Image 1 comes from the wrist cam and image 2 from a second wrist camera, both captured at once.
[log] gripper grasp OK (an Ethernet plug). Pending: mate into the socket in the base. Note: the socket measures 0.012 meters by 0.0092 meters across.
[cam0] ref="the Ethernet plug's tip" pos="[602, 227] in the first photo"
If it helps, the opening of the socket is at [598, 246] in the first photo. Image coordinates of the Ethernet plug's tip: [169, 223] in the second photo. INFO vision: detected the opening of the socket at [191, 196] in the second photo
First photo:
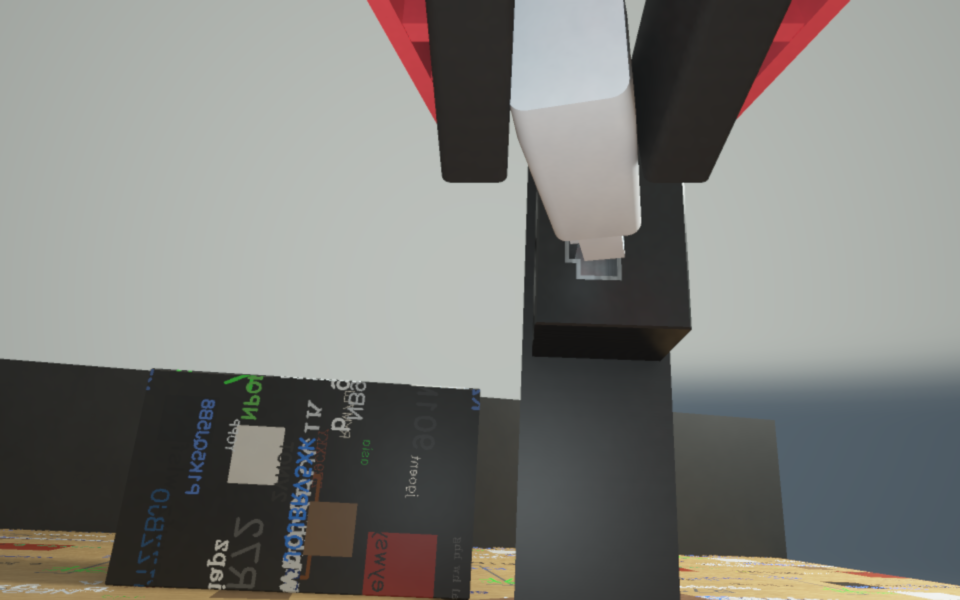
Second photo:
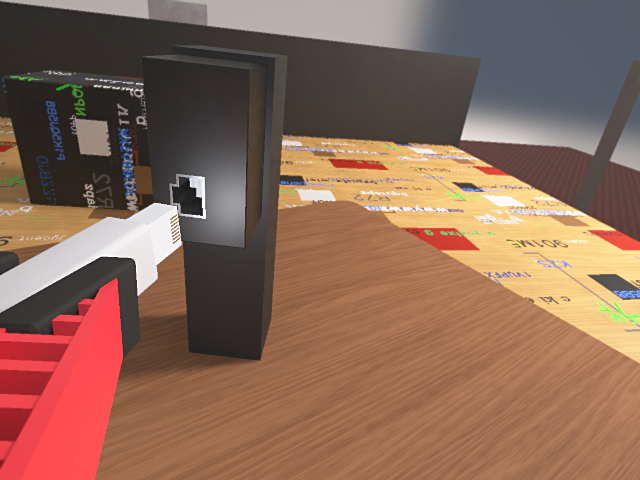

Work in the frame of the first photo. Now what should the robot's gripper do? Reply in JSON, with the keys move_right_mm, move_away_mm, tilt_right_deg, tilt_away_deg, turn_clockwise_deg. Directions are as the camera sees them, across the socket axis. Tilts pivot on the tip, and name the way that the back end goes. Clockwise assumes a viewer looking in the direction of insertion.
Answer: {"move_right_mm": 0.3, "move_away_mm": 2.9, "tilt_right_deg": 10, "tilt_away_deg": 5, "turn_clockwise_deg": 3}
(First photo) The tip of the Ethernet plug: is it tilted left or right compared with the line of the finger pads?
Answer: Right
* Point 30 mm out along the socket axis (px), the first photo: [622, 168]
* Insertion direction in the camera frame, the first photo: [0.05, 0.31, 0.95]
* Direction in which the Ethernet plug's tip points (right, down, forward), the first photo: [0.25, 0.27, 0.93]
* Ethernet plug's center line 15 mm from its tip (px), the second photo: [133, 248]
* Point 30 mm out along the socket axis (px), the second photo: [147, 239]
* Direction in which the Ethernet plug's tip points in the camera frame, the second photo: [0.25, -0.44, 0.86]
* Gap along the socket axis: 15 mm
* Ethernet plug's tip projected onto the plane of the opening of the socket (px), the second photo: [187, 204]
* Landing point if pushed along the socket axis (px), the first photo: [593, 259]
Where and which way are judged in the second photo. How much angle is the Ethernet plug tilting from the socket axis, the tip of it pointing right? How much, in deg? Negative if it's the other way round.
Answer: +12
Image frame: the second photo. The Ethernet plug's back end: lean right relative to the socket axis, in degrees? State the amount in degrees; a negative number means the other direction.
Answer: -12
